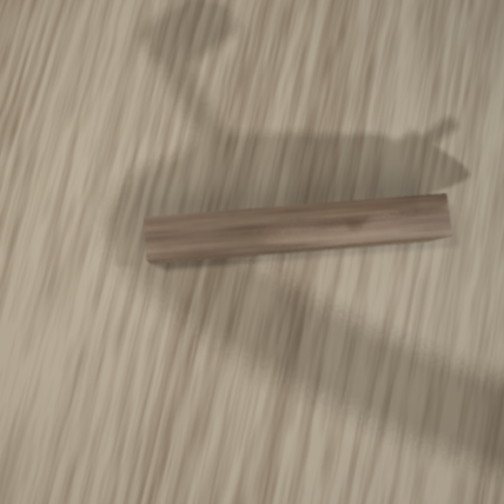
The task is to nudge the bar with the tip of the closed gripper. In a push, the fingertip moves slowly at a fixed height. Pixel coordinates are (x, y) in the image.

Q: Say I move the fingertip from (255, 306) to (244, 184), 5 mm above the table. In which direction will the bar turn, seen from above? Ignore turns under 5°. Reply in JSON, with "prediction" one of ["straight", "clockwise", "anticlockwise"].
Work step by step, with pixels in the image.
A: In the image, it goes mostly up.
The center of mass is at (293, 229). Projected to the push's height, it's at (289, 231).
The push's line passes left of the center of mass.
Pushing up, left of the center of mass, turns it clockwise.
Answer: {"prediction": "clockwise"}
